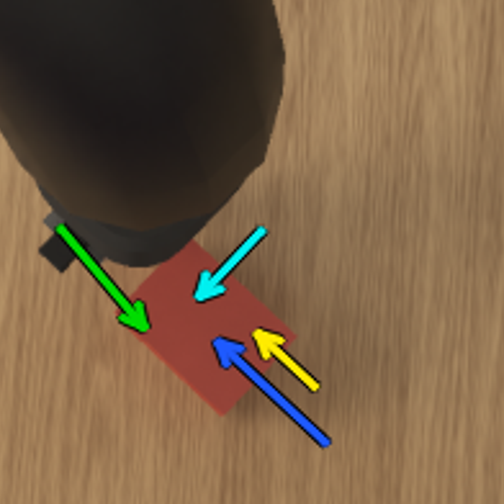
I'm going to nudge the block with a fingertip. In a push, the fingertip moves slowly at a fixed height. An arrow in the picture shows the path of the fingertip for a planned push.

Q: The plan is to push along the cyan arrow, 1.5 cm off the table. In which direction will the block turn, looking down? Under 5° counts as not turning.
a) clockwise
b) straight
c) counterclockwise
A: c
